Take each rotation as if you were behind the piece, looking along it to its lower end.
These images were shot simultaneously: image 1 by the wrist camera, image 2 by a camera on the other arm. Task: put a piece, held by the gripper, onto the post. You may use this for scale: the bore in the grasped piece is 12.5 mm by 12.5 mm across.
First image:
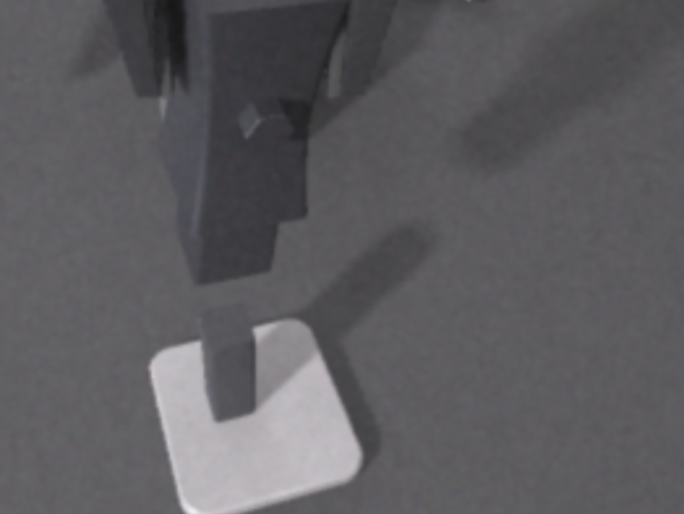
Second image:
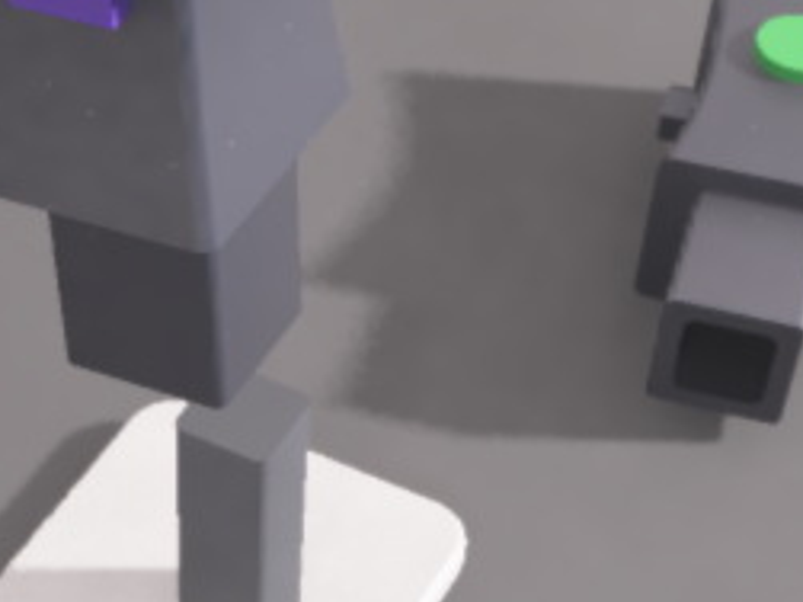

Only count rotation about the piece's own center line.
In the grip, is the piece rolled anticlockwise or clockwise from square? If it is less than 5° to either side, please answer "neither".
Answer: Anticlockwise
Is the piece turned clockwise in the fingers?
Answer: No
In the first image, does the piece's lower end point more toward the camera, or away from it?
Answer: Away
